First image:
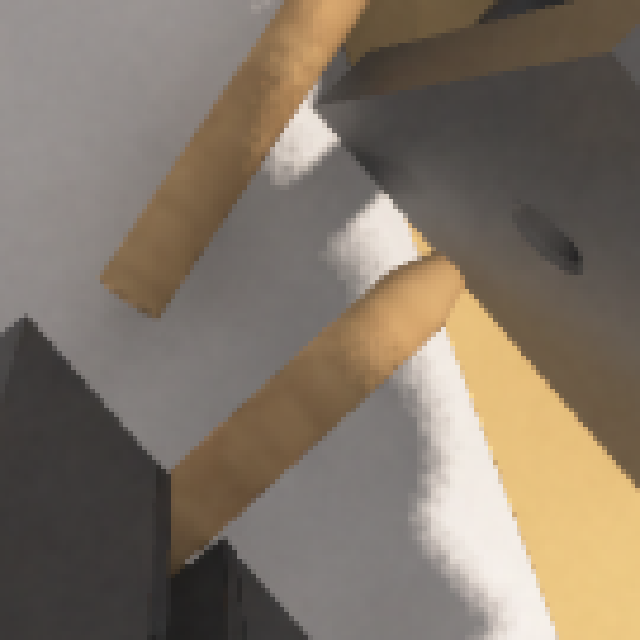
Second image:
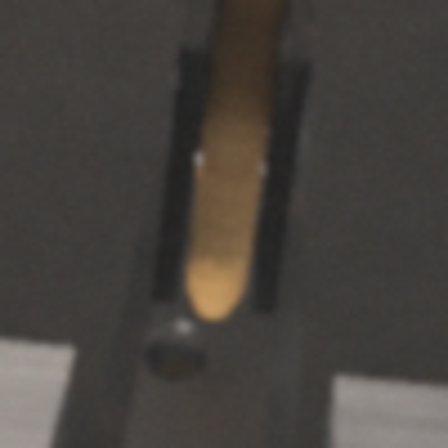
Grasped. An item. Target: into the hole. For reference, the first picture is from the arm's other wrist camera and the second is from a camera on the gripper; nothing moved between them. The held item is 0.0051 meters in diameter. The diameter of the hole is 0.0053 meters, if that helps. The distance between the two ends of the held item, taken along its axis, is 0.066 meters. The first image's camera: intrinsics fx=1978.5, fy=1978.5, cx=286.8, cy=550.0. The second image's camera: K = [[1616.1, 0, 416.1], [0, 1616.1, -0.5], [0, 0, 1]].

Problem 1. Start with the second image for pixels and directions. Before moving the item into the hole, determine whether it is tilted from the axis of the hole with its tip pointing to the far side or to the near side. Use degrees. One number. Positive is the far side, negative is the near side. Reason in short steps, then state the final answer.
If it were straight, the item would be seen about 35° from end-on
It's seen about 38° from end-on
Its tail end leans 38 - 35 = 3° to the far side, so its tip points to the near side
So: -3

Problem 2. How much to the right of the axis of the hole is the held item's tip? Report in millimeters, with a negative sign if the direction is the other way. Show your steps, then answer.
Tip at (213, 304), hole at (177, 350)
Gap along the axis ≈ 6.0 mm
Pushed straight in, it lands at (211, 342)
Its miss has a component of 34.1 px right
Scale that way ≈ 10.91 px/mm
Offset = 34.1 / 10.91 = 3.1 mm
So: 3.1

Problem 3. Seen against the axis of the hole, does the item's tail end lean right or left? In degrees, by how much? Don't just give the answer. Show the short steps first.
Tip at (213, 304)
30 mm back along its center line: (244, 67)
If it were straight, that would be at (224, 76)
The difference has a component of 19.7 px right
At about 12.92 px/mm, that's 19.7 / 12.92 = 1.5 mm
Its tail end leans asin(1.5 / 30) = 3° that way, so its tip points left
So: Right, 3 degrees

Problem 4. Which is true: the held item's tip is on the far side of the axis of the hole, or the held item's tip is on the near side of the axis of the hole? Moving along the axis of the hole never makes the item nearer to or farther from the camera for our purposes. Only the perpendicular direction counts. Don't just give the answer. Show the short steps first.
The second image: tip at (213, 304), hole at (177, 350)
The first image: tip at (448, 268), hole at (547, 239)
Let g be the gap along the axis, d the offset away from the second image's camera, and s the offset to the right in the second image
s ≈ 3.1 mm
In the second image it looks 4.0 mm out along the axis: 0.56 g + 0.83 d - 0.02 s = 4.0
In the first image it looks 5.7 mm out along the axis: 0.95 g + 0.31 d - 0.08 s = 5.7
Solving: g = 6.0 mm, d = 0.9 mm
So: Far side
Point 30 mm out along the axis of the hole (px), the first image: (228, 569)
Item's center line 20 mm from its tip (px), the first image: (222, 476)
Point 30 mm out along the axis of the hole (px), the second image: (182, 135)
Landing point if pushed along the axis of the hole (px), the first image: (510, 204)
